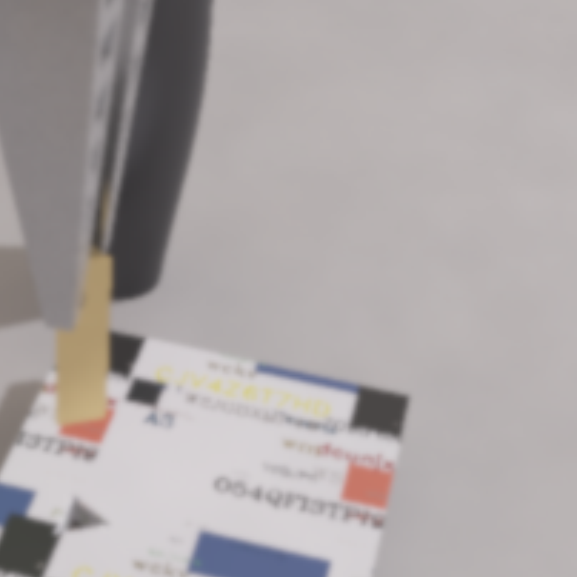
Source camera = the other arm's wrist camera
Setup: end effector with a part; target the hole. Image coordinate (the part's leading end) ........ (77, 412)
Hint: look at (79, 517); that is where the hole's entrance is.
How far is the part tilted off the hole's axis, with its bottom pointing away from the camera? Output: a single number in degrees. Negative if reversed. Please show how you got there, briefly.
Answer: If it were straight, the part would be seen about 46° from end-on
It's seen about 47° from end-on
Its rear end leans 47 - 46 = 1° farther from the camera, so its bottom points closer to the camera
Final answer: -1
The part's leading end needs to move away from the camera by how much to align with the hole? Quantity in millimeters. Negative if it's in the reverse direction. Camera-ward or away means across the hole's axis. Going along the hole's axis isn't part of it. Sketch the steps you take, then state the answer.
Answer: Bottom at (77, 412), hole at (79, 517)
Gap along the axis ≈ 27.1 mm
Pushed straight in, it lands at (76, 514)
Its miss has a component of 2.4 px farther from the camera
Scale that way ≈ 3.86 px/mm
Offset = 2.4 / 3.86 = 0.6 mm
Final answer: -0.6
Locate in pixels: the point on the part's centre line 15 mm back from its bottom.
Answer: (78, 347)
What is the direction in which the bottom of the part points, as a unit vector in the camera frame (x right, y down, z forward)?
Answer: [-0.06, 0.68, 0.73]
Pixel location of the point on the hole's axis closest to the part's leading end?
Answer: (80, 415)
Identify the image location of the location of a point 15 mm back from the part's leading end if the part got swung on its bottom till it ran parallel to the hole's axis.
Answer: (77, 348)
